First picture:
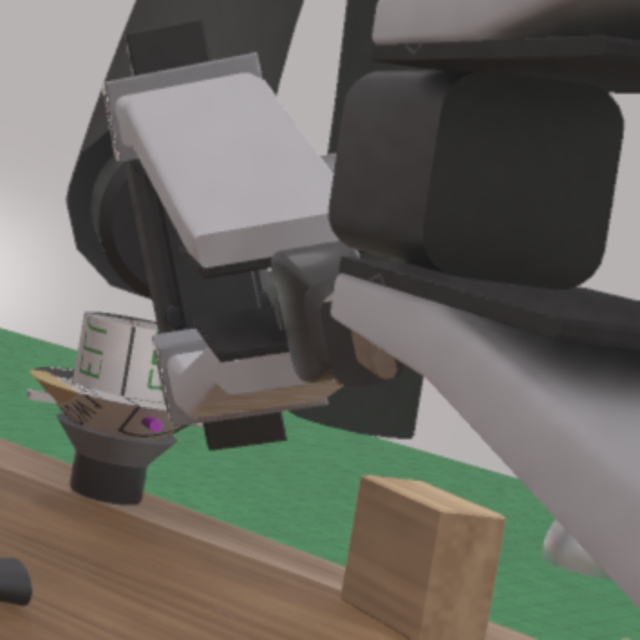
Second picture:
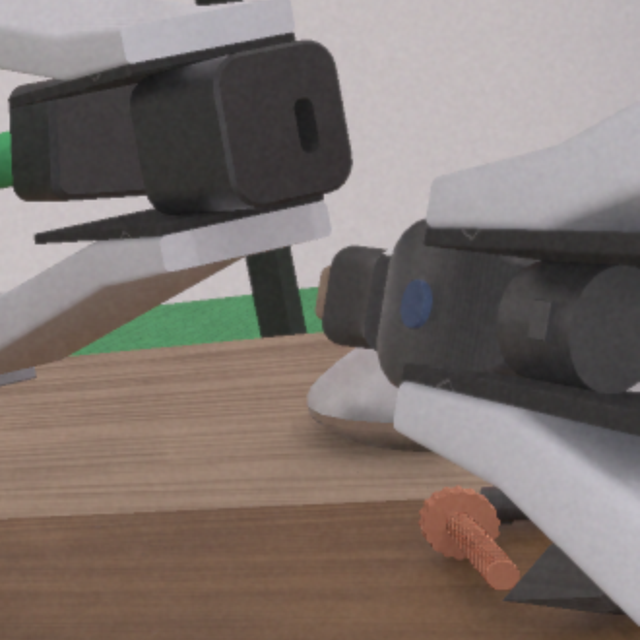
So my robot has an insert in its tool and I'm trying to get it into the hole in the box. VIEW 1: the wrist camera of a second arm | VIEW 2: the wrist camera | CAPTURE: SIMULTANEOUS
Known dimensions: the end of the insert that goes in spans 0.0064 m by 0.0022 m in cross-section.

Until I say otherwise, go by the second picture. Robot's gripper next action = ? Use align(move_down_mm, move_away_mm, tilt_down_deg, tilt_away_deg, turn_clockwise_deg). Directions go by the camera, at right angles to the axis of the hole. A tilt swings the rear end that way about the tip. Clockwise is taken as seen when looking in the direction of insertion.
align(-19.7, 2.8, -2, 13, -19)
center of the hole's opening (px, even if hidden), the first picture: (386, 170)
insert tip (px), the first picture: (382, 350)
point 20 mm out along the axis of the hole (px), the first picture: (305, 159)
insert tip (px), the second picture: (327, 292)
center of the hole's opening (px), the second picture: (306, 125)
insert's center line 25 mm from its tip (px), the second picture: (429, 305)
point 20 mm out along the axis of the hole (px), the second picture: (422, 106)
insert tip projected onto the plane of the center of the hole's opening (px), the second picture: (297, 292)
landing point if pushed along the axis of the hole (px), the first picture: (407, 360)

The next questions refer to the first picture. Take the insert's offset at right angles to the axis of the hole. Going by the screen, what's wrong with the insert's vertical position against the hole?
It's low

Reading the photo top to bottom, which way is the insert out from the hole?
Toward the bottom

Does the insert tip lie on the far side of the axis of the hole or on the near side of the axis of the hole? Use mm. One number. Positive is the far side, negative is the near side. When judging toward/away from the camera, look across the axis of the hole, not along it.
7.8

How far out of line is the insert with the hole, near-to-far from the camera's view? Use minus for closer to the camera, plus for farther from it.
+7.8 mm
